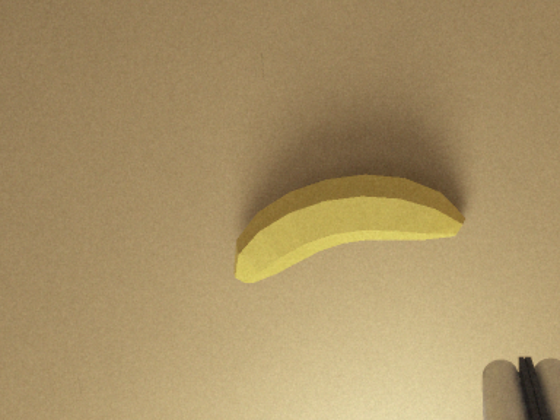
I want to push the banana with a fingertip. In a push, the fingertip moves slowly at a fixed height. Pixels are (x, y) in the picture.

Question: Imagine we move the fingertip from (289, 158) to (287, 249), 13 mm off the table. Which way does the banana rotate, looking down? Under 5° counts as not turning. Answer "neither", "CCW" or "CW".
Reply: CCW

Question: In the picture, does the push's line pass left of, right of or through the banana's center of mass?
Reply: Left of it

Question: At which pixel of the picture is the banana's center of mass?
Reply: (338, 221)

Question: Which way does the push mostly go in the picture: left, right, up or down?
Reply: down
